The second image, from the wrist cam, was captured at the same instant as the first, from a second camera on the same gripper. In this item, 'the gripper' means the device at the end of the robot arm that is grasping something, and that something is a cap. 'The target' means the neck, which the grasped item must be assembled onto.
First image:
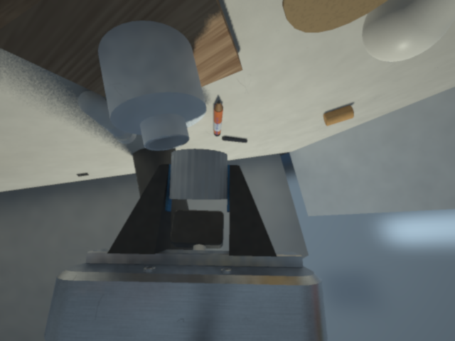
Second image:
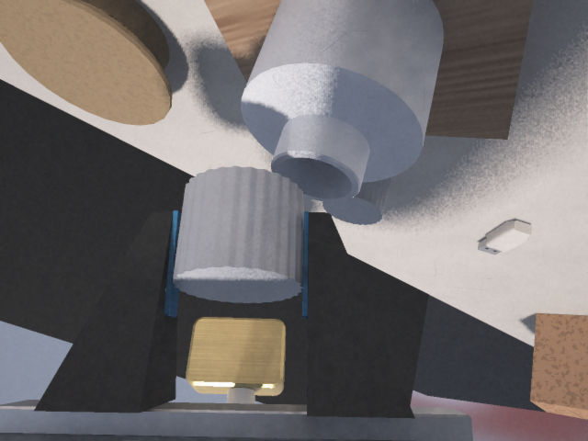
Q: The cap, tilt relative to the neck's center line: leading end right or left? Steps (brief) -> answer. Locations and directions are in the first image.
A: Leading end at [200, 154]
20 mm back along its center line: [199, 188]
If it were straight, that would be at [207, 187]
The difference has a component of 8.5 px left
At about 1.71 px/mm, that's 8.5 / 1.71 = 5.0 mm
Its back end leans asin(5.0 / 20) = 14° that way, so its leading end points right
Final answer: Right
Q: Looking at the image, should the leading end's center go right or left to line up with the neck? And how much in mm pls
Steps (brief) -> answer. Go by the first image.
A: Leading end at [200, 154], neck at [167, 143]
Gap along the axis ≈ 11.2 mm
Pushed straight on, it lands at [195, 137]
Its miss has a component of 29.0 px right
Scale that way ≈ 1.68 px/mm
Offset = 29.0 / 1.68 = 17.3 mm
Final answer: 17.3 mm left
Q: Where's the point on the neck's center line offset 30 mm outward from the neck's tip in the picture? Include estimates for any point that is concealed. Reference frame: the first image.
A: [178, 192]
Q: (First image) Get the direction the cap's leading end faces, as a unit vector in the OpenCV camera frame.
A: [0.01, -0.99, 0.12]
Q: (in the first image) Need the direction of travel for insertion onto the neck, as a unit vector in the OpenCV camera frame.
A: [-0.24, -0.96, 0.13]
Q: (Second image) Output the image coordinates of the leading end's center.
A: [245, 196]
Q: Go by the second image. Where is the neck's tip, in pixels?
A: [314, 179]
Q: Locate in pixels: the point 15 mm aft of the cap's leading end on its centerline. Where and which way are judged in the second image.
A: [241, 246]
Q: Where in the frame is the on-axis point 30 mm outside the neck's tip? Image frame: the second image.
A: [285, 276]
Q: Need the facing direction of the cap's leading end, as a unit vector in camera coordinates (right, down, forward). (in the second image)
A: [0.02, -0.91, 0.41]
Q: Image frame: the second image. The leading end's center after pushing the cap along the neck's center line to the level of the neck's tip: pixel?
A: [257, 163]
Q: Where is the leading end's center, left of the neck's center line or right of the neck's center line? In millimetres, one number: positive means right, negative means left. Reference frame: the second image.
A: -17.2
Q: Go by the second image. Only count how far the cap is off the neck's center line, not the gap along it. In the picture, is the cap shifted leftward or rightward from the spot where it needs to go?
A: It's shifted leftward.
